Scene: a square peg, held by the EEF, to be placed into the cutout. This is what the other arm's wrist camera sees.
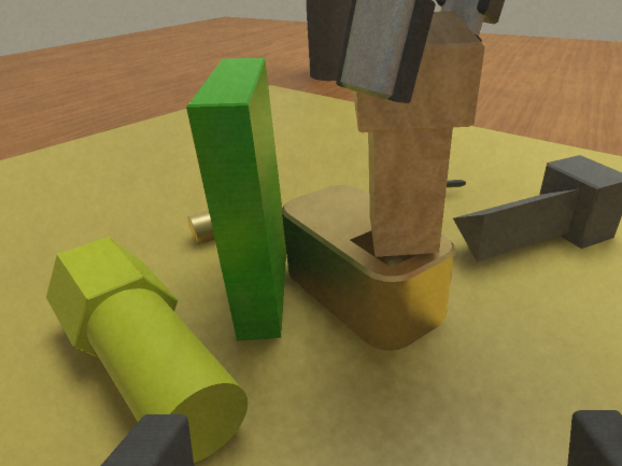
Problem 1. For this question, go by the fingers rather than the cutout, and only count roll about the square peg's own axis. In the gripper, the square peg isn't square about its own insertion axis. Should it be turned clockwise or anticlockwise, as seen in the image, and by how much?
clockwise, 31°
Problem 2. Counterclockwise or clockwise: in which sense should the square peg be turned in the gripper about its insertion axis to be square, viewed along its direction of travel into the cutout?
Clockwise
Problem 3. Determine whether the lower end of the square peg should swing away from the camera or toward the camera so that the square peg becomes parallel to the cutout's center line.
toward
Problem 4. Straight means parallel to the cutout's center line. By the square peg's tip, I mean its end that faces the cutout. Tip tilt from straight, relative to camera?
7° away from the camera.
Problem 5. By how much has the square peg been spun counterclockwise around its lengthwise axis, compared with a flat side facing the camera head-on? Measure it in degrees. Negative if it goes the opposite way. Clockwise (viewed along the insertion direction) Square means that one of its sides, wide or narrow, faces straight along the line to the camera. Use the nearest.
9
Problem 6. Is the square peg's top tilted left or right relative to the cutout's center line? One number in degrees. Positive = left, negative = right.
1
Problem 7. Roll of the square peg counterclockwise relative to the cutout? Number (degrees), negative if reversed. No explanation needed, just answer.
-35
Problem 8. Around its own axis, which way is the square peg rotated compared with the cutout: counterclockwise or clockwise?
clockwise
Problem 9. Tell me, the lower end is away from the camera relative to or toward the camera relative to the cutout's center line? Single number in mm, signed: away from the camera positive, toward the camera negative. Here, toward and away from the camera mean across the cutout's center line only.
1.7
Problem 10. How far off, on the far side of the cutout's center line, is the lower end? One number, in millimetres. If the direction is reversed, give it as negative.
1.7
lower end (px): (402, 236)
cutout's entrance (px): (393, 242)
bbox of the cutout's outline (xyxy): [349, 220, 437, 267]
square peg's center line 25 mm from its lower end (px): (405, 181)
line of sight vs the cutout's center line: 58°
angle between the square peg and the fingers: 23°
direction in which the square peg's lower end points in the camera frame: [0.02, 0.75, 0.66]
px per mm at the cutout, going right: 2.5
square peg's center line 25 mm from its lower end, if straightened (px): (406, 177)
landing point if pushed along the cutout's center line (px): (402, 240)
